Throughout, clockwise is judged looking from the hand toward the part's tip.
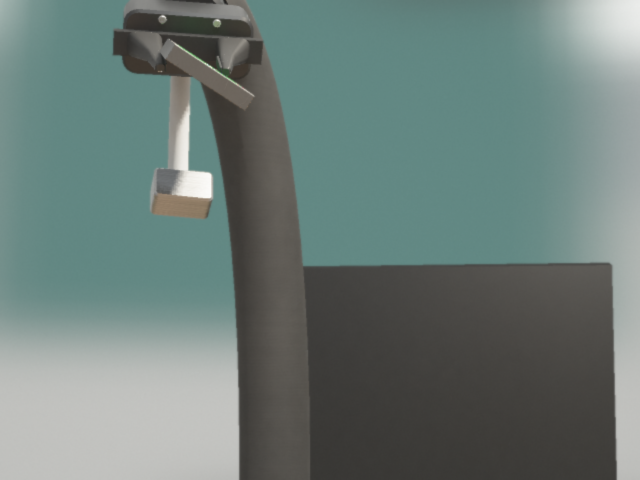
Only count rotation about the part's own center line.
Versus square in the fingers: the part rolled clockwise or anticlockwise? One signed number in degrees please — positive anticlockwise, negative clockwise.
30
